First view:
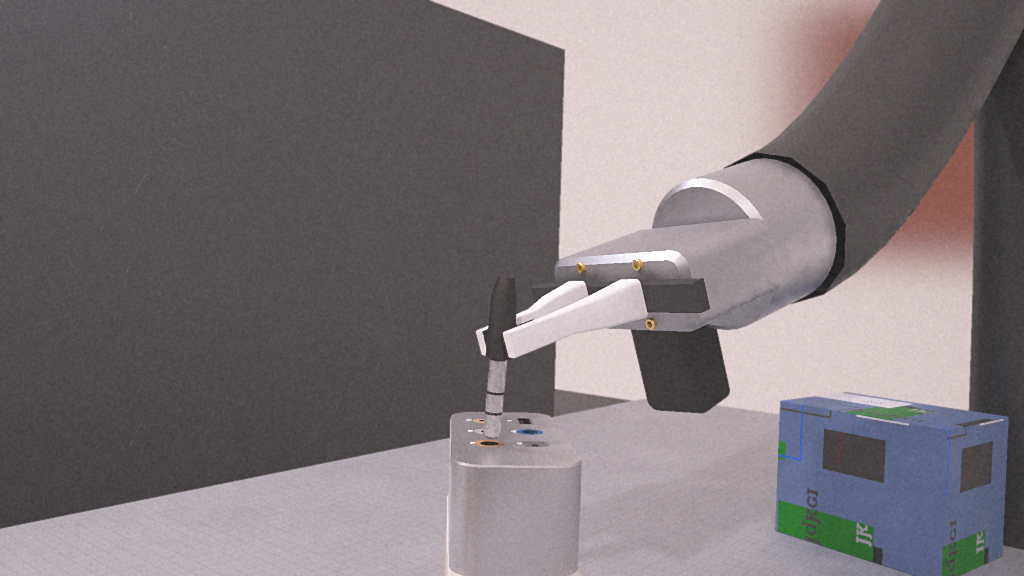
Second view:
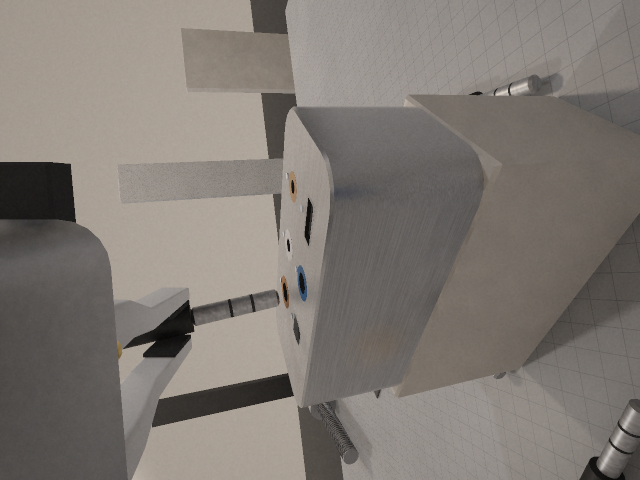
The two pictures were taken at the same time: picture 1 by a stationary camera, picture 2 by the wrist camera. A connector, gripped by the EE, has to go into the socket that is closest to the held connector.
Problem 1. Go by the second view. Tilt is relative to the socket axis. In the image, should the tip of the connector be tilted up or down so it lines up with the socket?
down
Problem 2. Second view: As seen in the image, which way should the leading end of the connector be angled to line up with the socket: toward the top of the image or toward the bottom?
bottom
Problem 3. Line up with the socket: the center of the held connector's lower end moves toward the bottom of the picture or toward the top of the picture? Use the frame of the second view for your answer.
up
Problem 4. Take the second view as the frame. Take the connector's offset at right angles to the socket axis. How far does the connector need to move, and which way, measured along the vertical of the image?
1.5 mm toward the top
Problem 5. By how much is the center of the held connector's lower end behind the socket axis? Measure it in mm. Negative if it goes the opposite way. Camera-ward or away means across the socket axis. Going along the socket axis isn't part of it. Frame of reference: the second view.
0.9
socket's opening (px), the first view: (489, 443)
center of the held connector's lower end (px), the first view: (491, 437)
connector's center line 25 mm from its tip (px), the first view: (497, 370)
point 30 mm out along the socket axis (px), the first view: (491, 363)
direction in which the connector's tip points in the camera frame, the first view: [-0.10, 0.99, 0.08]
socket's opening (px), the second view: (285, 292)
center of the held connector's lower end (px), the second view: (278, 297)
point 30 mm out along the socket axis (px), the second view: (198, 304)
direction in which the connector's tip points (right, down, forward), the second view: [0.94, -0.18, 0.29]
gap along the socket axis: 2.7 mm
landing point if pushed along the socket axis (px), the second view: (285, 296)
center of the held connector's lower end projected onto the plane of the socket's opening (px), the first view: (490, 444)
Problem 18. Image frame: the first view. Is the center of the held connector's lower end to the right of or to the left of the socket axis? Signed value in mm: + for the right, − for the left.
0.6
